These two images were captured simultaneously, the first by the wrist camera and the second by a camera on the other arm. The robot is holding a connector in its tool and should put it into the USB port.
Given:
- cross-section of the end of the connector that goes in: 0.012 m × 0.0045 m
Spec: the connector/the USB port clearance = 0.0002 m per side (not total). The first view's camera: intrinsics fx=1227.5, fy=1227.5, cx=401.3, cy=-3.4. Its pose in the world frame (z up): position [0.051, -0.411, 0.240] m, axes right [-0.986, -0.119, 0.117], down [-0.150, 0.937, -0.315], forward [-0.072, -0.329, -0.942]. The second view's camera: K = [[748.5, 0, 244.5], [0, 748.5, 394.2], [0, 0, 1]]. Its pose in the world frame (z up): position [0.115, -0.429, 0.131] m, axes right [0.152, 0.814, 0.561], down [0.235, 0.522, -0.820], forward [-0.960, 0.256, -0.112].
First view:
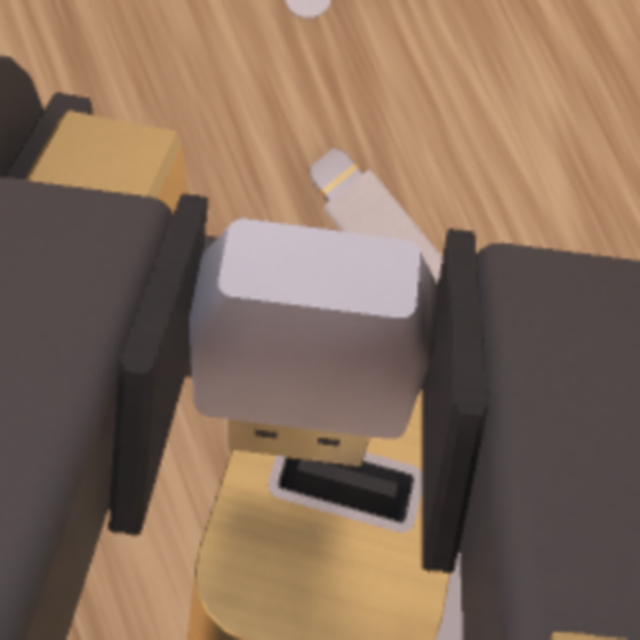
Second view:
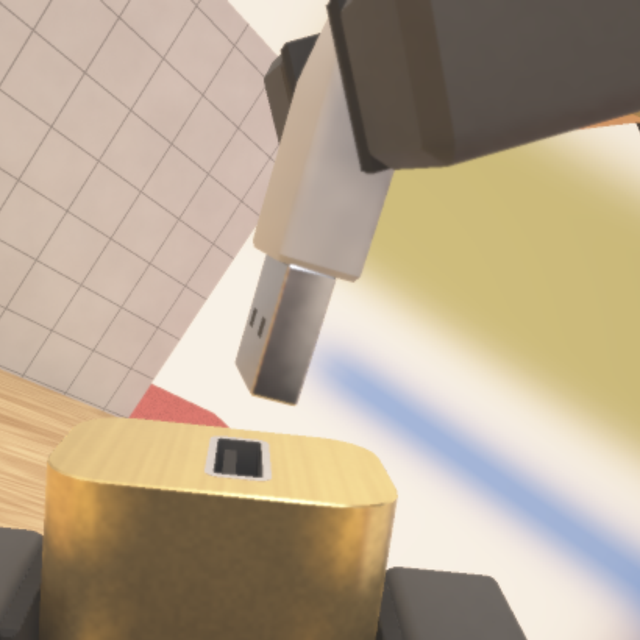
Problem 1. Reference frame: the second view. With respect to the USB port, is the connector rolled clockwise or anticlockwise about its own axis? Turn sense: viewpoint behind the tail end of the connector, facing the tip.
anticlockwise
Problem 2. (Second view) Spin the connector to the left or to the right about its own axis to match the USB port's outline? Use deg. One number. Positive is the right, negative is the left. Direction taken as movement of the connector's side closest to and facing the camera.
-8
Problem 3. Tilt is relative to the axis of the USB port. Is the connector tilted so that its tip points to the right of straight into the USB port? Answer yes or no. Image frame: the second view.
no
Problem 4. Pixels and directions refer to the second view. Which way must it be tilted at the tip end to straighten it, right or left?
right
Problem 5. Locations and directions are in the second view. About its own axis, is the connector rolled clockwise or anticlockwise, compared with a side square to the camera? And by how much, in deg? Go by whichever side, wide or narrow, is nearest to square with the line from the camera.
anticlockwise, 13 deg
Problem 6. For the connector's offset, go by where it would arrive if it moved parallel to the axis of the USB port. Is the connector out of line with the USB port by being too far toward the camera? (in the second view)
Yes
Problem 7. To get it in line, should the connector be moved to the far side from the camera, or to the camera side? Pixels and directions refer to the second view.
To the far side from the camera, 5.3 mm.
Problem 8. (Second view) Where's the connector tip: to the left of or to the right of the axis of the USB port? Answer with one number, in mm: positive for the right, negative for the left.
1.6
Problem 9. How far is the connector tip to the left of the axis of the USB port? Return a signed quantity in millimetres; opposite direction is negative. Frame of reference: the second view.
-1.6
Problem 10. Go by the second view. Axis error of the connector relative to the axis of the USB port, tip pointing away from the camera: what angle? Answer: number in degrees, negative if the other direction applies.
0
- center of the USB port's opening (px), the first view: (346, 481)
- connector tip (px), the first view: (298, 433)
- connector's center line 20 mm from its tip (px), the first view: (310, 347)
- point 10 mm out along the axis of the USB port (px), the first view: (361, 429)
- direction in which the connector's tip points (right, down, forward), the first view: [-0.11, 0.61, 0.79]
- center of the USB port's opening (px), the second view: (238, 456)
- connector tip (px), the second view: (263, 384)
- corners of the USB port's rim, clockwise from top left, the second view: (217, 438), (261, 442), (263, 478), (212, 473)
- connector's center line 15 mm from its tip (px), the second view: (309, 231)
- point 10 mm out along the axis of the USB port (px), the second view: (248, 364)
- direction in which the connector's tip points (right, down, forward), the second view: [-0.28, 0.93, 0.23]
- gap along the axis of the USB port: 9.2 mm
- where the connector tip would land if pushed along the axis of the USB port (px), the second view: (252, 474)
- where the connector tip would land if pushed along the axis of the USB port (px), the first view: (288, 480)
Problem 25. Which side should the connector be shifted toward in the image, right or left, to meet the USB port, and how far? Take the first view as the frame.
Right, 5.4 mm
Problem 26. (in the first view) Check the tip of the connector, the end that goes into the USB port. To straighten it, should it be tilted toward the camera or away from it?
Toward the camera
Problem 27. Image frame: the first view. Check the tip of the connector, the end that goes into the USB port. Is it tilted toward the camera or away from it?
Away from it
